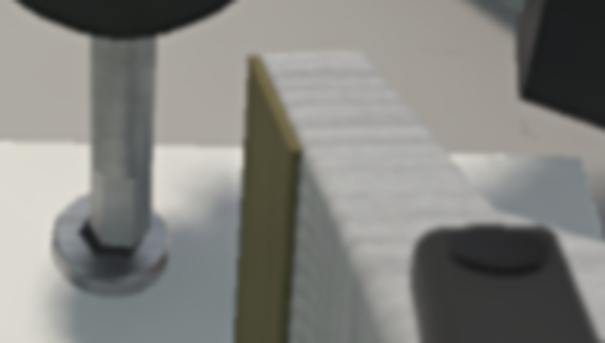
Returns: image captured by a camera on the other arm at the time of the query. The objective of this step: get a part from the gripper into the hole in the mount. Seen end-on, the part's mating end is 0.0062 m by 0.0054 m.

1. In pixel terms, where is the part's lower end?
[120, 228]
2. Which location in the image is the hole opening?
[111, 233]
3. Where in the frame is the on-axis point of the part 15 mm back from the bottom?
[122, 120]
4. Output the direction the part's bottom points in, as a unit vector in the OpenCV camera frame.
[0.08, 0.70, 0.71]
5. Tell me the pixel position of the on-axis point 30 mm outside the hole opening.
[142, 26]
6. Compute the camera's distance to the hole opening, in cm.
18.4 cm
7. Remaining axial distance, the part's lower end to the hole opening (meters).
0.0021 m
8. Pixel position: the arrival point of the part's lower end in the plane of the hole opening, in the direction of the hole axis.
[118, 241]
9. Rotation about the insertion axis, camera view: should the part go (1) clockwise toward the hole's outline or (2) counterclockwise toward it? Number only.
2
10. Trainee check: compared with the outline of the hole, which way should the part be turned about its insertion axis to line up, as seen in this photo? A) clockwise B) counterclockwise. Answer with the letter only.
B
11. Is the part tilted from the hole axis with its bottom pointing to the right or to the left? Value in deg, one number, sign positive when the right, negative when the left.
5
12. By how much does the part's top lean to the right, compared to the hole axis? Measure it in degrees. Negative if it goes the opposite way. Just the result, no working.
-5
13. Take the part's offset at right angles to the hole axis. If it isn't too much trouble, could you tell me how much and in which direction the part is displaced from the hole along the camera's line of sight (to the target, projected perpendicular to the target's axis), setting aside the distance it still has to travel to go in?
0.9 mm toward the camera
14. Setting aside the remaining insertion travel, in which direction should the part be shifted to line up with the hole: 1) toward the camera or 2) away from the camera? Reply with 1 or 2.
2
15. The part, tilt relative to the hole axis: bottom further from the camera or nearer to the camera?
Nearer
